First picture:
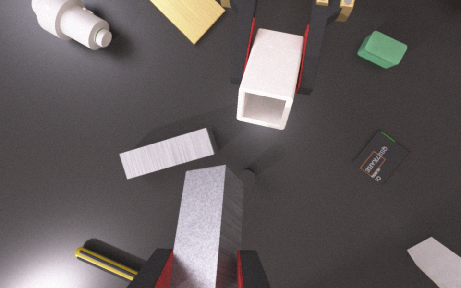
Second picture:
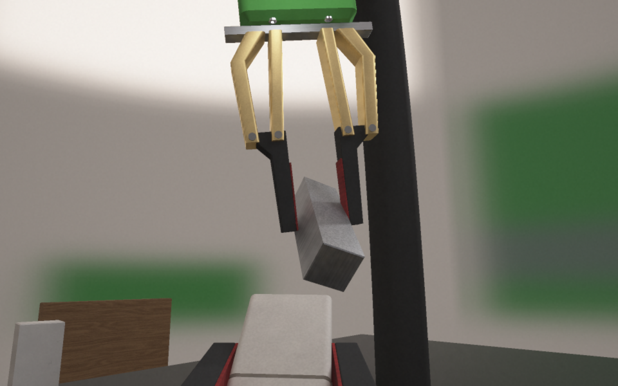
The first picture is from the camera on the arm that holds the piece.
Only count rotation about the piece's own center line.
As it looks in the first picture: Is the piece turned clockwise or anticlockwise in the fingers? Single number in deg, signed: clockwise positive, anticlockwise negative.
-26
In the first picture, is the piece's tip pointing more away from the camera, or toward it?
Away
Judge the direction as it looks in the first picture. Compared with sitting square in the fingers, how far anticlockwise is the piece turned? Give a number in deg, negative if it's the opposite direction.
26
